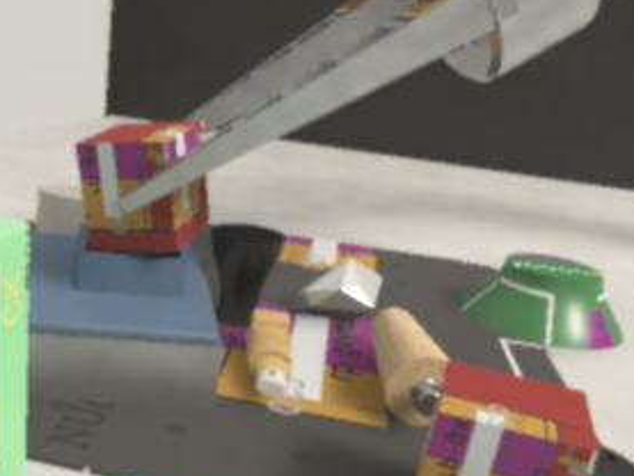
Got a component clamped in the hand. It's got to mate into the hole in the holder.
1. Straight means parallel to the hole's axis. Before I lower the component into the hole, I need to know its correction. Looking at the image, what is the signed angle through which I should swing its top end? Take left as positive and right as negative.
-11°
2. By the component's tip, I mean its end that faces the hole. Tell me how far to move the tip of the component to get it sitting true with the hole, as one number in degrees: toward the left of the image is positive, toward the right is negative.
11°
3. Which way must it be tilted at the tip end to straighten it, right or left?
left
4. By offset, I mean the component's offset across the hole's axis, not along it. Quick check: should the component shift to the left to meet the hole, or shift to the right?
It should shift to the left.
